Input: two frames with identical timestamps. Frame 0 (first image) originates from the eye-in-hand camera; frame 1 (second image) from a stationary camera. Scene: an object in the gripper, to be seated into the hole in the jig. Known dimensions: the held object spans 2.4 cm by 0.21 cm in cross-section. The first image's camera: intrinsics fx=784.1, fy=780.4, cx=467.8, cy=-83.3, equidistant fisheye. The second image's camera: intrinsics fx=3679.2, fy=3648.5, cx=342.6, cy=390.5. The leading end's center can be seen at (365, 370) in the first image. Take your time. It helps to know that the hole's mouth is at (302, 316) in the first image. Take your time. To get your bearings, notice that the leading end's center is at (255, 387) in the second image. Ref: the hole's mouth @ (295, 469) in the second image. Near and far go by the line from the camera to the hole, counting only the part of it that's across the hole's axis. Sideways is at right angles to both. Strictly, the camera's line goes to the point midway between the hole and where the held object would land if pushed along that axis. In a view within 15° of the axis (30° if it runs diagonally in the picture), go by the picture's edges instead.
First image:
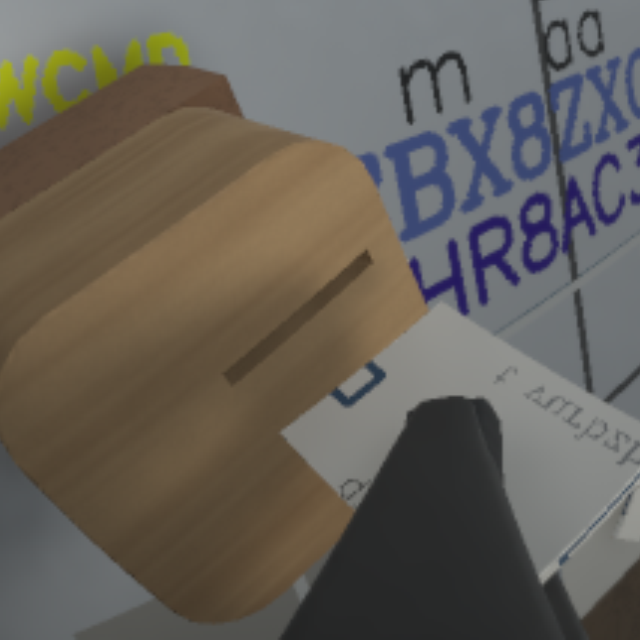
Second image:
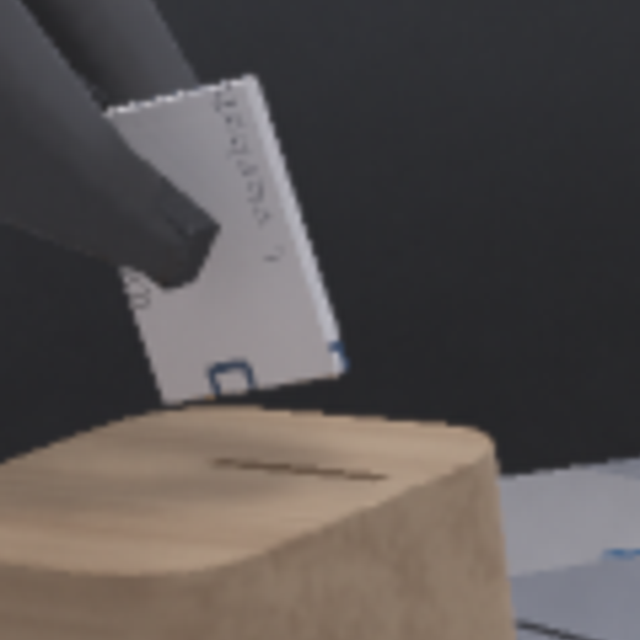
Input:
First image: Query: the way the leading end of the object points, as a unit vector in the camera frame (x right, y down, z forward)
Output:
[-0.67, -0.11, 0.74]
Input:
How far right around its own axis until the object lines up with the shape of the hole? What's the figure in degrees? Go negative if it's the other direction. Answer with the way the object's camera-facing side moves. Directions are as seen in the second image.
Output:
-4
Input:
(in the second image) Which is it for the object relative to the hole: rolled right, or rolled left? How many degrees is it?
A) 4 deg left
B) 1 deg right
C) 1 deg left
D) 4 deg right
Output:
D
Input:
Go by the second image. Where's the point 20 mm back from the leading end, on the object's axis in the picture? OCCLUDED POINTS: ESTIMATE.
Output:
(197, 207)
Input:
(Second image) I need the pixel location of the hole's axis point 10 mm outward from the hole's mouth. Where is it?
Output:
(284, 379)
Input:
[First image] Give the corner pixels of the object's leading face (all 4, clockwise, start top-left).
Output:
(278, 431), (440, 300), (445, 310), (286, 440)
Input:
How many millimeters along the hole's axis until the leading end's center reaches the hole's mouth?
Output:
10.0 mm
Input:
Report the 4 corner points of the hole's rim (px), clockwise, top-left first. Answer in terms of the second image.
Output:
(203, 464), (218, 458), (391, 475), (376, 481)
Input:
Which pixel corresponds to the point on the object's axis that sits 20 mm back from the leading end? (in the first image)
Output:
(490, 470)
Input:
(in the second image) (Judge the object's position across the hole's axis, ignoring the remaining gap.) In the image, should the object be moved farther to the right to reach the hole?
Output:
Yes
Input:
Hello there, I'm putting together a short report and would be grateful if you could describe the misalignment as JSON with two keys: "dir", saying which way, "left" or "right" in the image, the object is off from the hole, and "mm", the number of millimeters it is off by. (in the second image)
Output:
{"dir": "left", "mm": 3.1}
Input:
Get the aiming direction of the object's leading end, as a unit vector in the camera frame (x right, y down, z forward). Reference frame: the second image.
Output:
[0.30, 0.94, 0.17]
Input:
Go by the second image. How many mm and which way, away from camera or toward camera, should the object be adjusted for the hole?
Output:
2.1 mm away from the camera.
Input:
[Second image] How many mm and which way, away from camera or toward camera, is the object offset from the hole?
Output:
2.1 mm toward the camera.
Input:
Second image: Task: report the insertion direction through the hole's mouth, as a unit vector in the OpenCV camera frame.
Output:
[0.12, 0.97, 0.23]
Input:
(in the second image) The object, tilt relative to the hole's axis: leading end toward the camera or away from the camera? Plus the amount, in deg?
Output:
3 deg toward
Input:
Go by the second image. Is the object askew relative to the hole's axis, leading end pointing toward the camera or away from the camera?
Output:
toward
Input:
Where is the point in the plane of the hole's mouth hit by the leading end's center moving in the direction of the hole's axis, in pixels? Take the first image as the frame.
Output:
(308, 341)
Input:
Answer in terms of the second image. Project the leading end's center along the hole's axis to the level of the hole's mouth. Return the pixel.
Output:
(267, 478)
